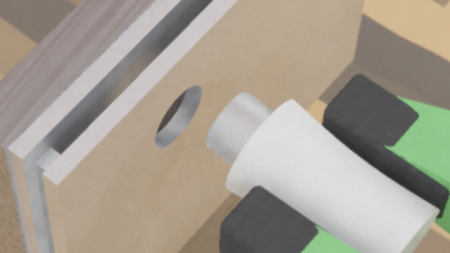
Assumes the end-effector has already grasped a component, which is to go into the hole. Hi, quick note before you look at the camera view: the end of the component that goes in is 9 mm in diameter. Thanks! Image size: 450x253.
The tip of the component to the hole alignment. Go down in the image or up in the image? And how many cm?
down, 0.3 cm
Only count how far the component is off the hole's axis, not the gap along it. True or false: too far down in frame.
False
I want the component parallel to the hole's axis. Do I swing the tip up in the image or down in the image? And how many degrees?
down, 2.9 degrees
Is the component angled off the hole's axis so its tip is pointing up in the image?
yes
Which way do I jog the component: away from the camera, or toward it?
away
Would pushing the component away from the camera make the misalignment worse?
No
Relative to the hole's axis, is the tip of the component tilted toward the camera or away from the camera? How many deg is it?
toward, 4.7 degrees
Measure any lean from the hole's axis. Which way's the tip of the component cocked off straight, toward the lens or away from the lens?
Toward
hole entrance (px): (178, 116)
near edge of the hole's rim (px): (168, 109)
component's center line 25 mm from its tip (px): (375, 232)
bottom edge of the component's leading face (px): (206, 144)
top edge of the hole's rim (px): (199, 85)
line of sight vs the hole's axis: 70.3 degrees
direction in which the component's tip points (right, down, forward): [-0.77, -0.61, 0.21]
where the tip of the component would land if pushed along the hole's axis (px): (181, 87)
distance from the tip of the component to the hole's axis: 0.7 cm
